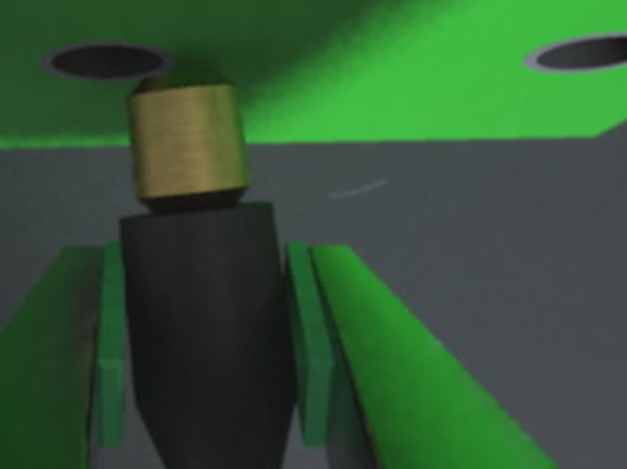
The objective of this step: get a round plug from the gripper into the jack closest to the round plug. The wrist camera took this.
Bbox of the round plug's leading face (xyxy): [140, 69, 218, 81]
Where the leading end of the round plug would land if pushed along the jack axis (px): (178, 54)
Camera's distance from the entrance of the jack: 10.8 cm
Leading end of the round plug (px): (179, 75)
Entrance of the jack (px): (107, 62)
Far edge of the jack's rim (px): (109, 78)
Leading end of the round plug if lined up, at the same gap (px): (107, 83)
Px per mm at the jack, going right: 8.6

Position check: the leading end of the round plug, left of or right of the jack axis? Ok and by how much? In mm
8.2 mm right

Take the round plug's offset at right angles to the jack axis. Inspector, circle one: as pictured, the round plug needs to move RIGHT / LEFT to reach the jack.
Left
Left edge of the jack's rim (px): (51, 63)

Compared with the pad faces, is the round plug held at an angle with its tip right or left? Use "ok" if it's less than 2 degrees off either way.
Left
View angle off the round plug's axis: 84.6 degrees

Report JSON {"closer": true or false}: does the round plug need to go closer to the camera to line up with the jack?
{"closer": false}

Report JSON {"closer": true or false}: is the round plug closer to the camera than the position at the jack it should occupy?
{"closer": true}

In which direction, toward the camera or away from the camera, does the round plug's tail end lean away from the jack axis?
Away

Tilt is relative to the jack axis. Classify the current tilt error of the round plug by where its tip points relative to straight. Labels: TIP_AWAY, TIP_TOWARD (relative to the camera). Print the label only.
TIP_TOWARD
